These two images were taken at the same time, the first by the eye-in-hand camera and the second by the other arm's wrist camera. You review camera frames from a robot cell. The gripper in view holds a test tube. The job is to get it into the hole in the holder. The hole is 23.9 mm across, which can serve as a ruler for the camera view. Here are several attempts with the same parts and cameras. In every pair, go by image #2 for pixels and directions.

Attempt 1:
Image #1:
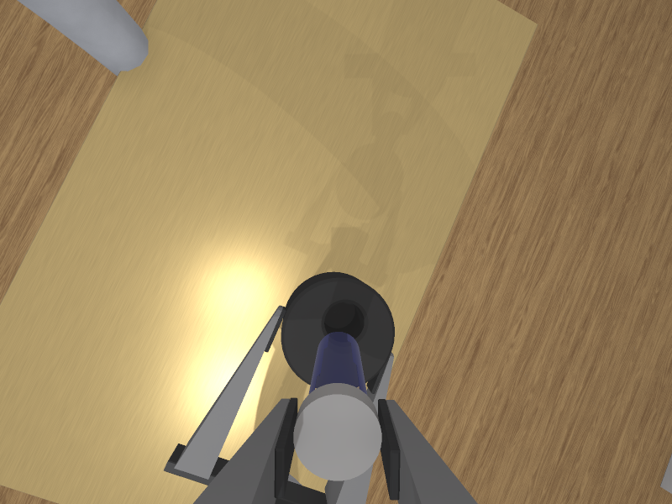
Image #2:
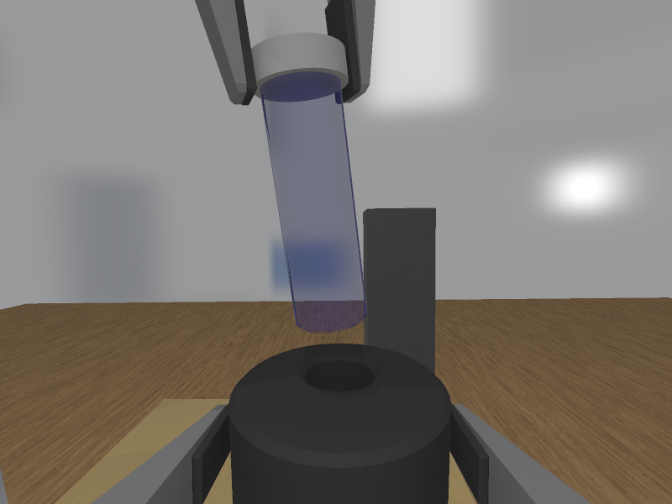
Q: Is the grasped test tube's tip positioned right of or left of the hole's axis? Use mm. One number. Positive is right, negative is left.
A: -2.4
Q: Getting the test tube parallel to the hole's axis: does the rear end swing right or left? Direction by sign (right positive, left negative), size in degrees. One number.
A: +7
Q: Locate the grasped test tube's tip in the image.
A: (331, 319)

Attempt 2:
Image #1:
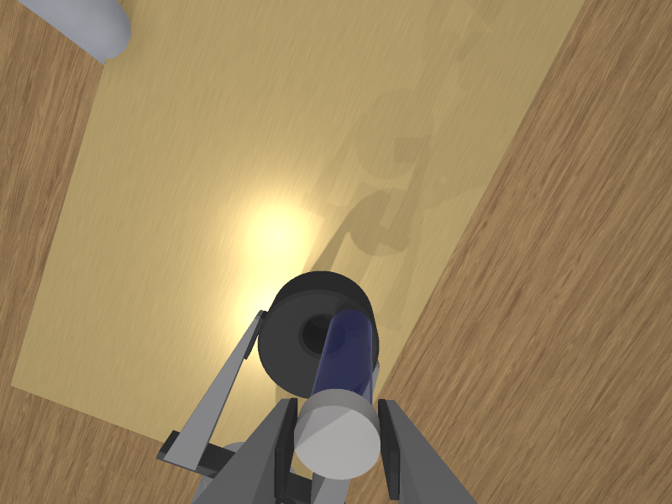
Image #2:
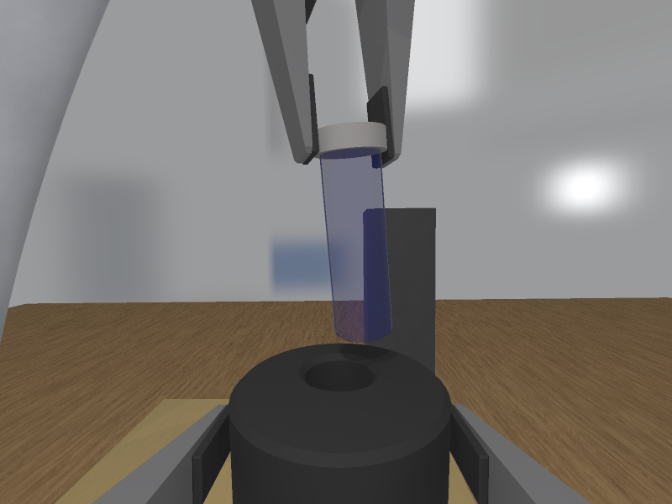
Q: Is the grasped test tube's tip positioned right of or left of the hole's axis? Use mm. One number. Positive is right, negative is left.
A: +8.8
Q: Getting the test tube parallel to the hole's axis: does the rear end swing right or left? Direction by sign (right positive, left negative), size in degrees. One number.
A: +4
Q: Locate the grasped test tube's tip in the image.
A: (363, 331)

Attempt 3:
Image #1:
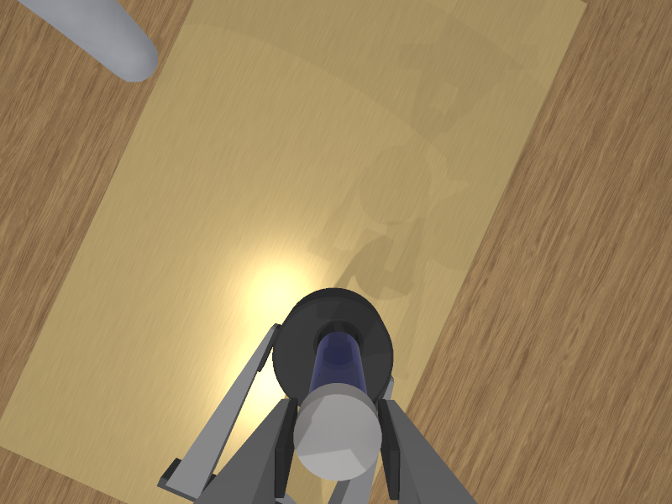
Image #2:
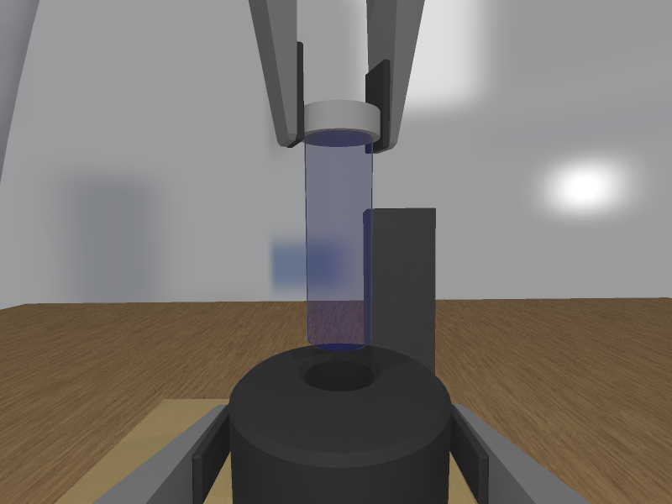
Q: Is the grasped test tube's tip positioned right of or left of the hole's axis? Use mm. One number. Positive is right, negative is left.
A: 0.0
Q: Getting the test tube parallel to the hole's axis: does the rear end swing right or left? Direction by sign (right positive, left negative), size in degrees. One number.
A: 0
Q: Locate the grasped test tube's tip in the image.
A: (339, 340)

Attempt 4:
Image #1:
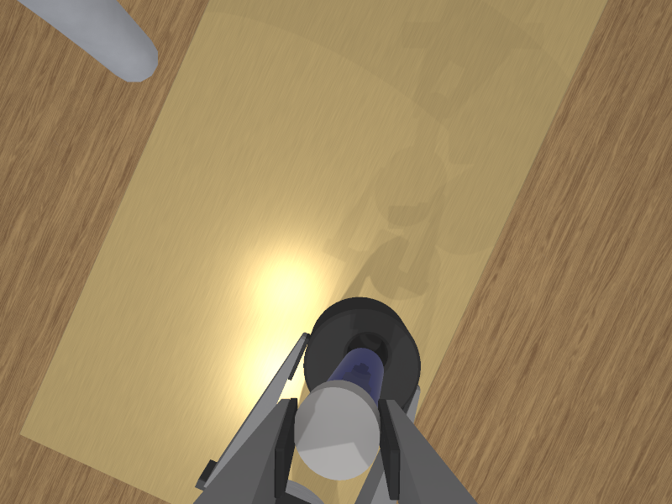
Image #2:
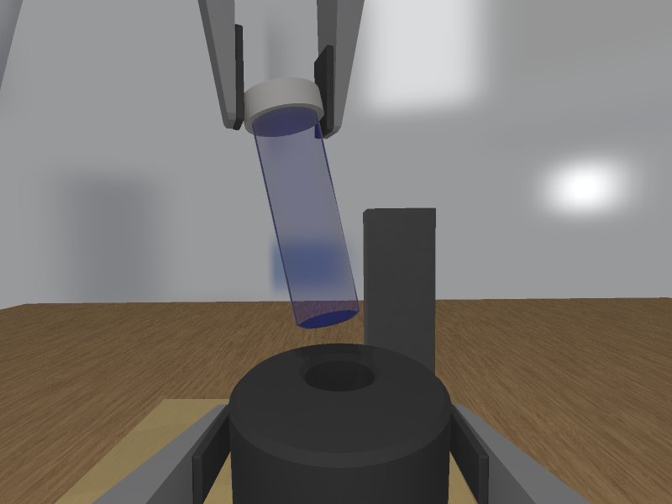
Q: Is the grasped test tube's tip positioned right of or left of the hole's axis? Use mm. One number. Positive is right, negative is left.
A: -3.6
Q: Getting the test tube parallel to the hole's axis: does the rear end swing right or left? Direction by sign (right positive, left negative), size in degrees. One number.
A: +12
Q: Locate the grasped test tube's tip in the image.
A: (328, 318)
